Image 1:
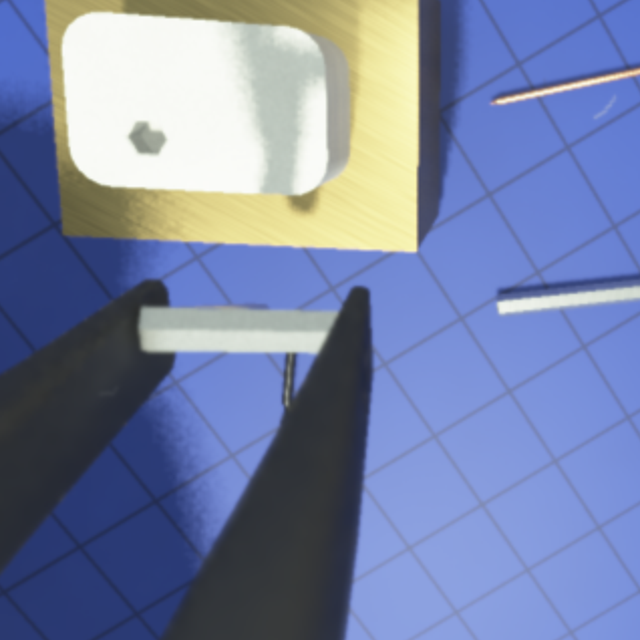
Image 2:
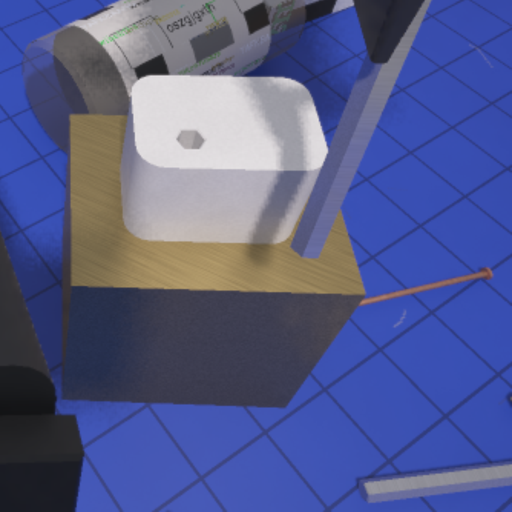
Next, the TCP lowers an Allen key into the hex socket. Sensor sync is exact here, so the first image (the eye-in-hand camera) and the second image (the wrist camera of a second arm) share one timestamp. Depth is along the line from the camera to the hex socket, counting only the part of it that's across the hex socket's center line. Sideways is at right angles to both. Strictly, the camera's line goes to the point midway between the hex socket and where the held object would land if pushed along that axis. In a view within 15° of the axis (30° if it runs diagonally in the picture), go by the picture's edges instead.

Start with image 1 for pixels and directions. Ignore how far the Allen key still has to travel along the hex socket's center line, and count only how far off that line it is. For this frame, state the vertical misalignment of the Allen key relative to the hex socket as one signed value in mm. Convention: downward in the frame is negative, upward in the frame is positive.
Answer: -38.1 mm

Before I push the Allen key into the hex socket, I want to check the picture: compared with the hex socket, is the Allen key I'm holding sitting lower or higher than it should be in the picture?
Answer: lower

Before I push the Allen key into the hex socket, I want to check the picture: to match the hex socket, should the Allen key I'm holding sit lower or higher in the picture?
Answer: higher

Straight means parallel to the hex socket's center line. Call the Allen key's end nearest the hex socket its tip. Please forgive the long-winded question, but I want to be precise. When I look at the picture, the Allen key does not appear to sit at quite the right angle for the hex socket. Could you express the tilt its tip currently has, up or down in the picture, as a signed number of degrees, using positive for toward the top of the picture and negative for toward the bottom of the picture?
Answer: -8°

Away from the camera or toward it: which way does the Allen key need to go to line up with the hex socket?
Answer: away

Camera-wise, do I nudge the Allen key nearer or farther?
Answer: farther

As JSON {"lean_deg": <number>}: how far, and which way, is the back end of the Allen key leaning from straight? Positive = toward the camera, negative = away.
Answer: {"lean_deg": 7}

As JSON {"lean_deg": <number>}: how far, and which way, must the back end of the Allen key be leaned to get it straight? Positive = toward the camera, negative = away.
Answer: {"lean_deg": -7}
